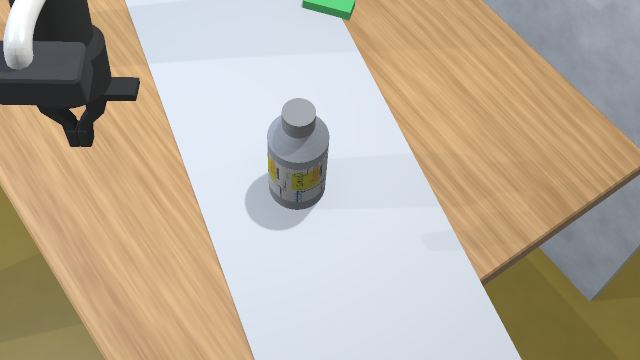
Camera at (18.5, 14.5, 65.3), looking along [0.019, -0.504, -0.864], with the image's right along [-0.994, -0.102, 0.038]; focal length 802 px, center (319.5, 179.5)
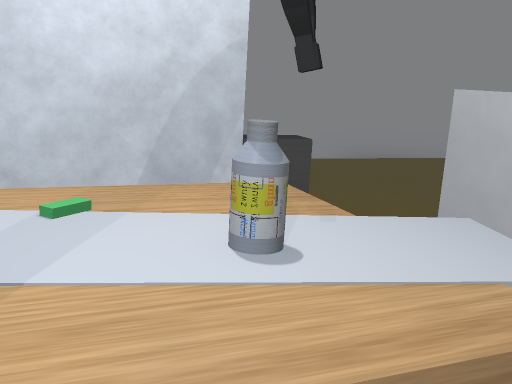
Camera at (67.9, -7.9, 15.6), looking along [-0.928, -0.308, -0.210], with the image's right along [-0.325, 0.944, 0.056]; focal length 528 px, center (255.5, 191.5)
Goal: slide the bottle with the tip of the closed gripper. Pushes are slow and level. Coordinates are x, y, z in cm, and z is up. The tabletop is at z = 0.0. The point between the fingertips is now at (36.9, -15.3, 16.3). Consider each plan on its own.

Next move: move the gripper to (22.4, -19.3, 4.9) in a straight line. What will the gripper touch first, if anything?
The bottle

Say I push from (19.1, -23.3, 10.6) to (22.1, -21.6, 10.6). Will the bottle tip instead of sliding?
Yes

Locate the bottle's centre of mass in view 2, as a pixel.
(258, 194)

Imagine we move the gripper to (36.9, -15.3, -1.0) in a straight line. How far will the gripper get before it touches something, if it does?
About 16.2 cm
